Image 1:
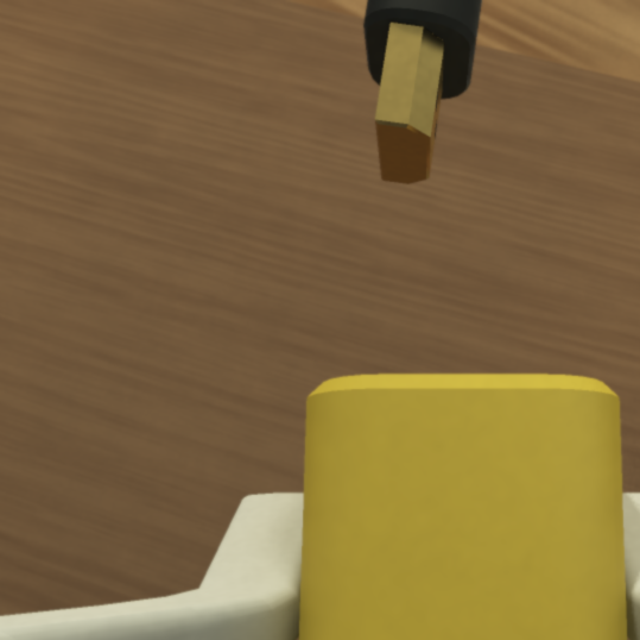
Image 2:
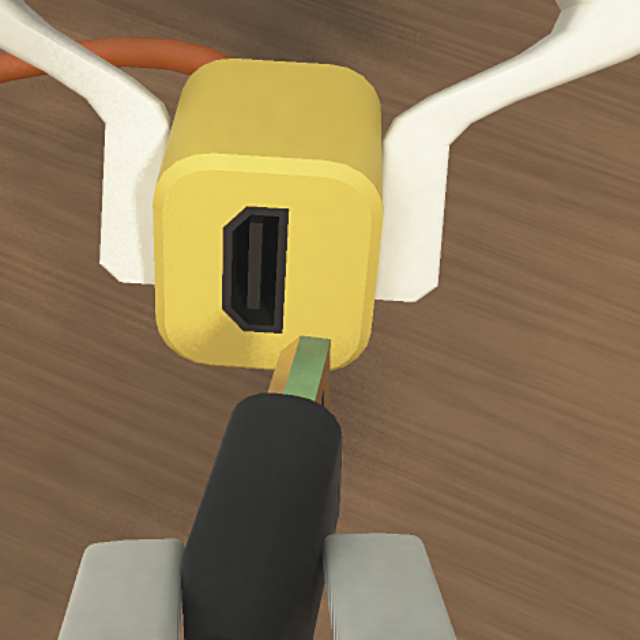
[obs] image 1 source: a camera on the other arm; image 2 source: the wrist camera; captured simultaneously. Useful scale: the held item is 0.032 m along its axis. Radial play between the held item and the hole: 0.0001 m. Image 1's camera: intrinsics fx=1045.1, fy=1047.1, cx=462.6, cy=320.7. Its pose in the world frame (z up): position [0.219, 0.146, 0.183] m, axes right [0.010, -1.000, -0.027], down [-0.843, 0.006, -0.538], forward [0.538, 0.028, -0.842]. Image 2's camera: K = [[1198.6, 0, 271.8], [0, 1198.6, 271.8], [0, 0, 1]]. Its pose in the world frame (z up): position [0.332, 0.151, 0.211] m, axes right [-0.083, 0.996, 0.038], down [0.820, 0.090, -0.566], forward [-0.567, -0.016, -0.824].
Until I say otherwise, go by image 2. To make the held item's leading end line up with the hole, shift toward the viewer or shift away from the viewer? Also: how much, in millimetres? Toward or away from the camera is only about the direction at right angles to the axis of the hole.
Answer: away, 1.6 mm

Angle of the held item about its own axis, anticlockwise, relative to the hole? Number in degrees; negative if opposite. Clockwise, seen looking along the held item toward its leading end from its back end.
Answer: 2

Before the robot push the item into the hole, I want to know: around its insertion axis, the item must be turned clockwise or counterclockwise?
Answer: Clockwise

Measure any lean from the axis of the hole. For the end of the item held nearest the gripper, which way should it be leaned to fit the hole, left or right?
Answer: right
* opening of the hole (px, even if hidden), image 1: (476, 398)
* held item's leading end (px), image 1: (403, 157)
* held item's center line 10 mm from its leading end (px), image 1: (419, 51)
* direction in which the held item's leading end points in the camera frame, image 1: [-0.13, 0.97, -0.21]
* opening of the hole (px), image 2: (254, 271)
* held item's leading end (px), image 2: (305, 395)
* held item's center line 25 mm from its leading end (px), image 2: (246, 610)
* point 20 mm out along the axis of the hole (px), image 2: (237, 395)
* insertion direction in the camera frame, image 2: [0.06, -0.58, 0.81]
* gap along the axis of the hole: 20.8 mm
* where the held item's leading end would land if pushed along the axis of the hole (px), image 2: (313, 265)
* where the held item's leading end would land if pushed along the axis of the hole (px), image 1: (400, 396)

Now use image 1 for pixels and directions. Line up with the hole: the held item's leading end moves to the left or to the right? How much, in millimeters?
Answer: right, 6.3 mm

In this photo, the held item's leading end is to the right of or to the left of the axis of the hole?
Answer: left

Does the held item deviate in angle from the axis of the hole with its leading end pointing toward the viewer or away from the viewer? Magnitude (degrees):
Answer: away, 1 degree
